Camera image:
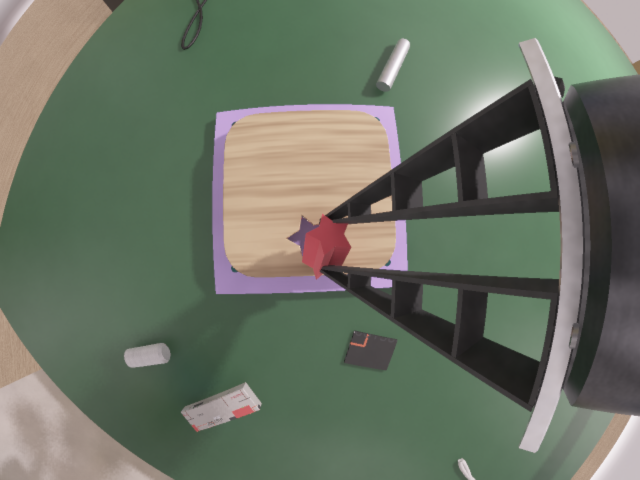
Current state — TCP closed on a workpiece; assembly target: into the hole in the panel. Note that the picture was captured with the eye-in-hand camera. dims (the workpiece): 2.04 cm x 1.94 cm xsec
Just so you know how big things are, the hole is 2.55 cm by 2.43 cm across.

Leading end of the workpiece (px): (321, 262)
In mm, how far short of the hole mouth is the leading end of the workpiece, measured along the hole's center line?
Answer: Unclear from nearly end-on: about 1 to 17 mm. A side view would help.
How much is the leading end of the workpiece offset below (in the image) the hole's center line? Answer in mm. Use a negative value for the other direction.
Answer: 13.6
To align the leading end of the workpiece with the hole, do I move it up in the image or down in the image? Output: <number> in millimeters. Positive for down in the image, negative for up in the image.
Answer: -13.6
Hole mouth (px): (309, 237)
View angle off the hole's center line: 2°
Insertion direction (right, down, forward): [-0.03, 0.00, 1.00]
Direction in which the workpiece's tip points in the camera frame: [-0.10, 0.43, 0.90]
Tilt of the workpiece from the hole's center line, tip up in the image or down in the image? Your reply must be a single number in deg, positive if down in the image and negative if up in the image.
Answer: 25
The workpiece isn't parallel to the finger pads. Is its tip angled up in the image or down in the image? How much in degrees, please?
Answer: Down, 25°
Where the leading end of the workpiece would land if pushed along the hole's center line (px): (321, 261)
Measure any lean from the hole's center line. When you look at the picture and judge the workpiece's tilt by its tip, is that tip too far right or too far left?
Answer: The tip is too far left.
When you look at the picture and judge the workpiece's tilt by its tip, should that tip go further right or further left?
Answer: The tip should go further right.
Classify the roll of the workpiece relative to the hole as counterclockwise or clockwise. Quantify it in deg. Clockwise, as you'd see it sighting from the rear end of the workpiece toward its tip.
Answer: Clockwise, 2°
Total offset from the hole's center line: 15.0 mm
